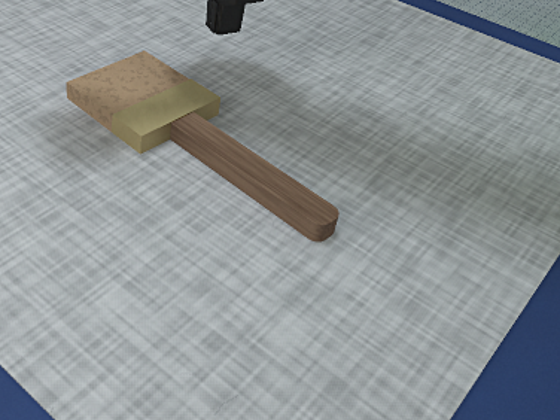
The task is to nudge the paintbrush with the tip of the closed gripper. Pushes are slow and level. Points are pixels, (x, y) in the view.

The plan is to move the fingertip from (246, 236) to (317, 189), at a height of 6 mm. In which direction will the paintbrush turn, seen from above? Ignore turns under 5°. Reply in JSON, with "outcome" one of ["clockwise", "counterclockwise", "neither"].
{"outcome": "counterclockwise"}
